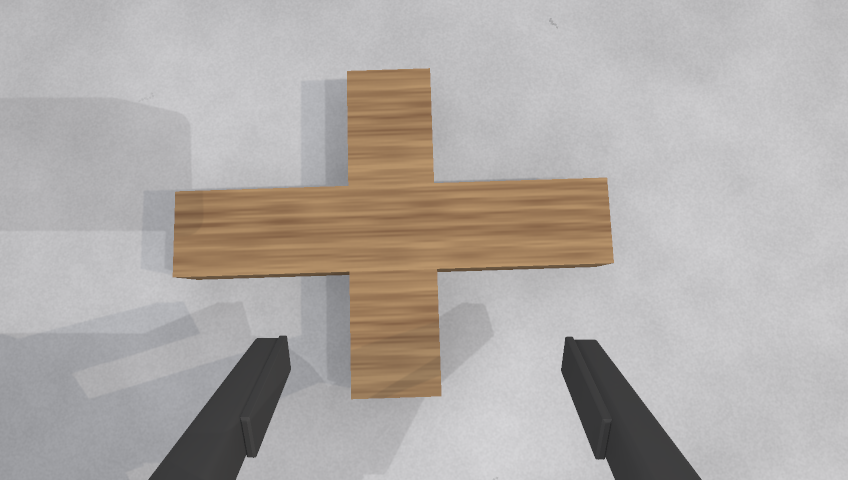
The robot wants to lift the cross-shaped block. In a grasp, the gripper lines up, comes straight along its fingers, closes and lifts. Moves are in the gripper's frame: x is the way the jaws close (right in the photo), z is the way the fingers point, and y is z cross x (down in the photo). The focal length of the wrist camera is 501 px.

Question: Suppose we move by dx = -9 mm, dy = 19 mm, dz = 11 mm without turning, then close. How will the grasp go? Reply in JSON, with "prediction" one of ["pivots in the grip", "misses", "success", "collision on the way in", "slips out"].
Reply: {"prediction": "success"}
